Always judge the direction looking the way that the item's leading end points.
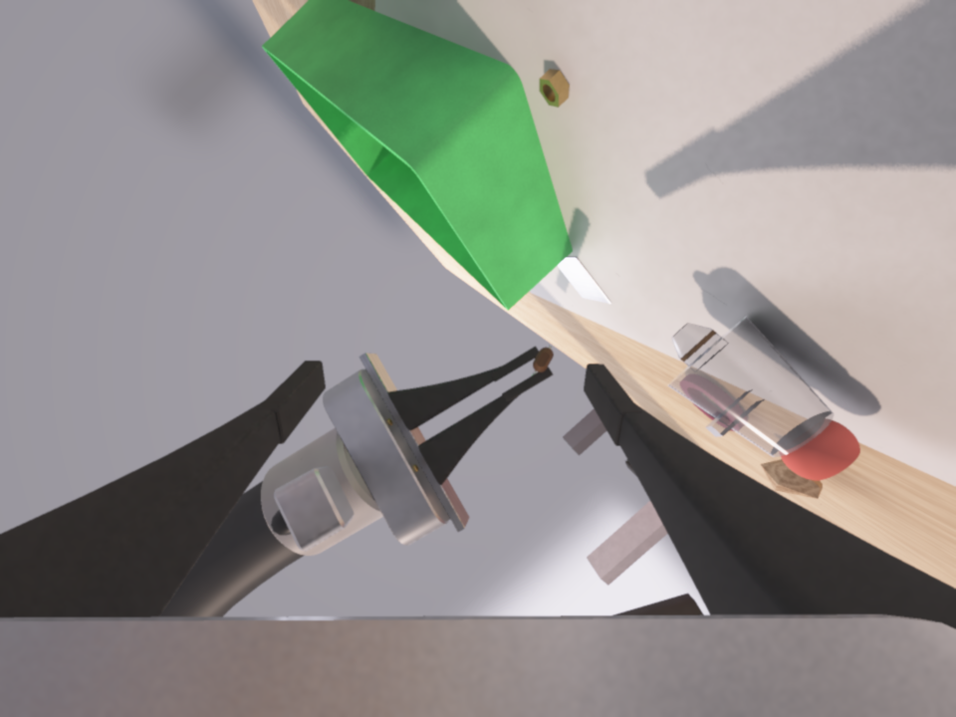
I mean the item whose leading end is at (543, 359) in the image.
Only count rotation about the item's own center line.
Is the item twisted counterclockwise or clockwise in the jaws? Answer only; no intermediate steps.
Clockwise
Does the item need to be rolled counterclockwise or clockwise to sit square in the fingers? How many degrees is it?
29° counterclockwise
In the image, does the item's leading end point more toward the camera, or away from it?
Toward
